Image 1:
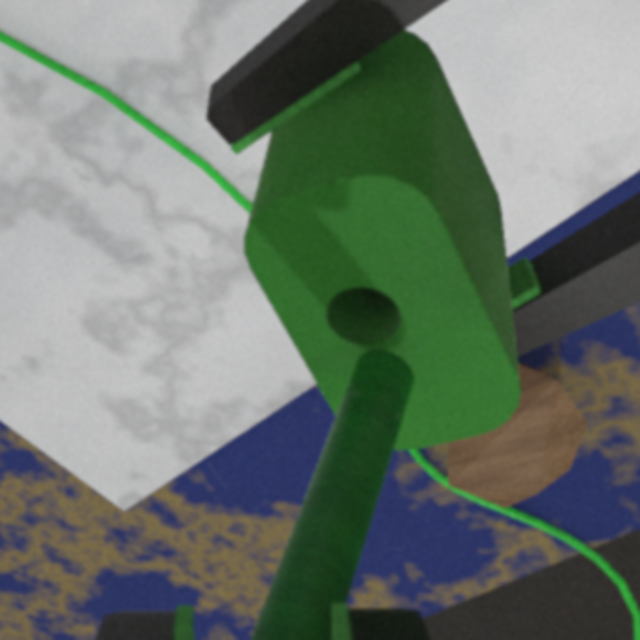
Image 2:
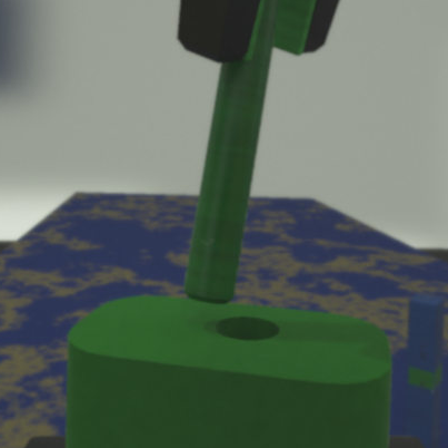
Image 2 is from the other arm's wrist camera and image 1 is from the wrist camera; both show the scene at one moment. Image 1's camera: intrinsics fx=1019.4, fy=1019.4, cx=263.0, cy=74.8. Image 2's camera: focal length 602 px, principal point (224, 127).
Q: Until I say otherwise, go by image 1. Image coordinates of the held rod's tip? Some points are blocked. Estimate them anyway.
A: (386, 369)
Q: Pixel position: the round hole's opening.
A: (363, 316)
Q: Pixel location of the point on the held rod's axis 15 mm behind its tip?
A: (335, 516)
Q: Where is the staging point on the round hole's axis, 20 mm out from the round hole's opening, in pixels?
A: (345, 523)
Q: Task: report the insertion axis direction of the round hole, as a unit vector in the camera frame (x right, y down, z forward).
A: [0.14, -0.47, 0.87]
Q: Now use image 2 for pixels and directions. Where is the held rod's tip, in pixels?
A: (207, 299)
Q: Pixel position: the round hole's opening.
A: (246, 327)
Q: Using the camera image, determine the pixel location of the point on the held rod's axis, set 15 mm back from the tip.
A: (232, 143)
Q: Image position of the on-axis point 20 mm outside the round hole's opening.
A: (253, 115)
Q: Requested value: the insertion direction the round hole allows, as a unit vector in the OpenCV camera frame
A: [-0.03, 1.00, 0.03]
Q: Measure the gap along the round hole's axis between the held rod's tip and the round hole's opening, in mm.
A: 2.5
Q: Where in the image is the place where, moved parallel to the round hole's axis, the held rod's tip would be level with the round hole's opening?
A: (206, 325)
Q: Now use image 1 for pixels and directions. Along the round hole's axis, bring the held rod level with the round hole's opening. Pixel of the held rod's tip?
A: (387, 347)
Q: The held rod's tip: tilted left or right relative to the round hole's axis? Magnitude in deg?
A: 11° right
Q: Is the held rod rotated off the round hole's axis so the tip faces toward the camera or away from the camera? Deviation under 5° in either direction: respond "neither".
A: neither
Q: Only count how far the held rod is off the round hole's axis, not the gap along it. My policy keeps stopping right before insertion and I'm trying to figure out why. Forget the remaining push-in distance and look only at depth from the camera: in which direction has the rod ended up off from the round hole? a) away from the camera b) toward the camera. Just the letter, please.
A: a
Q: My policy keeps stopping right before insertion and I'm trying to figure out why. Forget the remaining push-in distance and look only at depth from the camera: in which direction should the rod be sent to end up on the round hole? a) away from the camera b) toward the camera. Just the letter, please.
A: b
